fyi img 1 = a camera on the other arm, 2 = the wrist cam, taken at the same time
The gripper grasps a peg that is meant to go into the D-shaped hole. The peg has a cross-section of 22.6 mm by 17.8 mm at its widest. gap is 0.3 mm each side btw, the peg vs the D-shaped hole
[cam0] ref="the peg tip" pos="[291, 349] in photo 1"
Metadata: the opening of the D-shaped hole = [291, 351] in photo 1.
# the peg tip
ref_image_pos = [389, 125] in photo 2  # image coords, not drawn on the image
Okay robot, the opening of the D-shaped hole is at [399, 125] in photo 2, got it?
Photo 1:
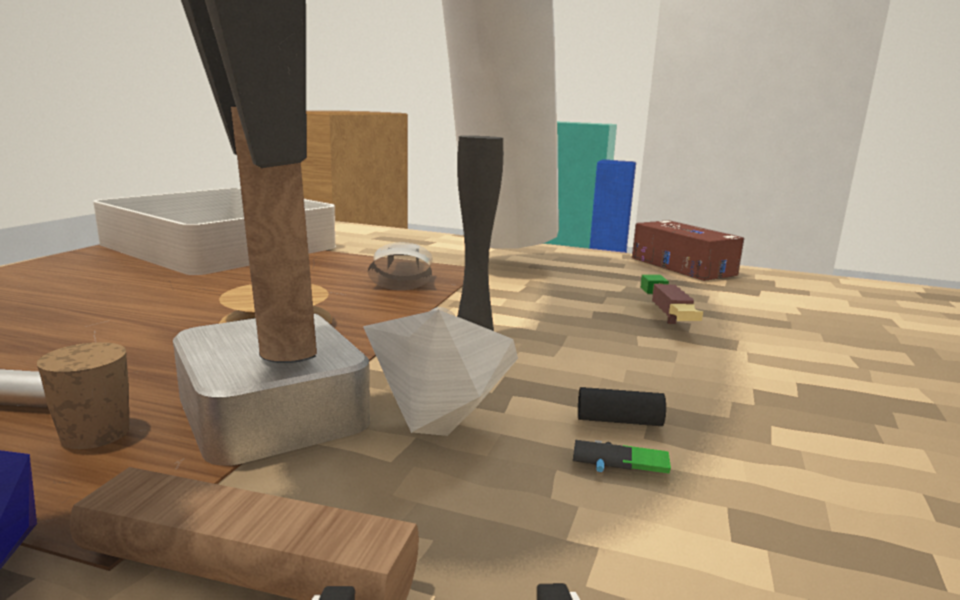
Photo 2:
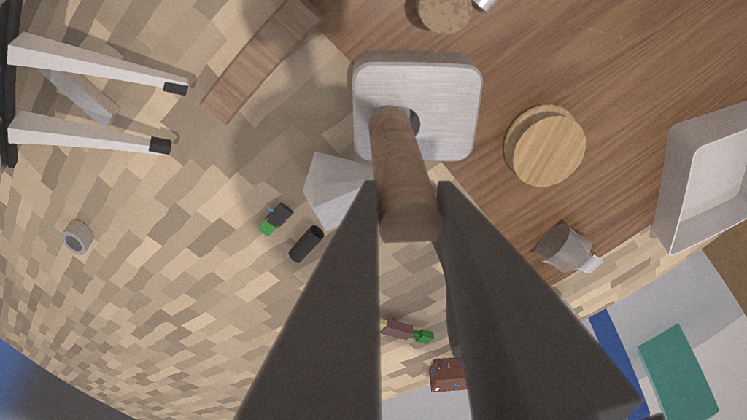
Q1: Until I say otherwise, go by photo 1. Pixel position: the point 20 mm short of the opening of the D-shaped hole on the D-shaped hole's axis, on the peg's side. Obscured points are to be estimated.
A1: [288, 300]
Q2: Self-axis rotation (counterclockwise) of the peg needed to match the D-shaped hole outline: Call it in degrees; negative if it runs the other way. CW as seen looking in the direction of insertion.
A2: +0.1
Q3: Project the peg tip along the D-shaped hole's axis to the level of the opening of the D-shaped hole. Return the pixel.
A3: [292, 357]
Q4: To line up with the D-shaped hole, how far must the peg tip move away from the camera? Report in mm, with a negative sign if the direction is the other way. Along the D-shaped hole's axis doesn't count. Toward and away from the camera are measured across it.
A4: +6
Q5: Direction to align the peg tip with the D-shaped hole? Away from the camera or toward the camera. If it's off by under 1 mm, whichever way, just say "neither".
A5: away
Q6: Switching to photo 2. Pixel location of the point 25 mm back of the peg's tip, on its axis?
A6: [394, 147]
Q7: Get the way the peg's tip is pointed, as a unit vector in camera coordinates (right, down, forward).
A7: [-0.05, -0.61, 0.79]
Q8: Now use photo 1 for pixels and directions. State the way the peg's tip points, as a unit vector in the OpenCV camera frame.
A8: [0.00, 0.96, 0.29]
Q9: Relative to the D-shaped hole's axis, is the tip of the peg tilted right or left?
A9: right
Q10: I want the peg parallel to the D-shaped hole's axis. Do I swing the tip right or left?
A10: left
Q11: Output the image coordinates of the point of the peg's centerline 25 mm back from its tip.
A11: [285, 283]
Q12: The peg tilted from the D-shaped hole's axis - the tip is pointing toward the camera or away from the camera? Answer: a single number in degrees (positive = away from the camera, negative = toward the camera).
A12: -1.0
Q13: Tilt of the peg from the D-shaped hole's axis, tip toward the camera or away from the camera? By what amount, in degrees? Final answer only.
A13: toward, 1.0°
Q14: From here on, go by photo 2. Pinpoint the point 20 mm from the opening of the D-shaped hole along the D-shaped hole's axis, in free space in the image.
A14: [403, 142]
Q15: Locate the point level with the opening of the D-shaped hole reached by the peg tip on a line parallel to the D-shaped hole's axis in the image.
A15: [388, 123]
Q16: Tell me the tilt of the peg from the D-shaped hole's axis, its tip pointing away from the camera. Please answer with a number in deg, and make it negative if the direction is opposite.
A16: +1.4
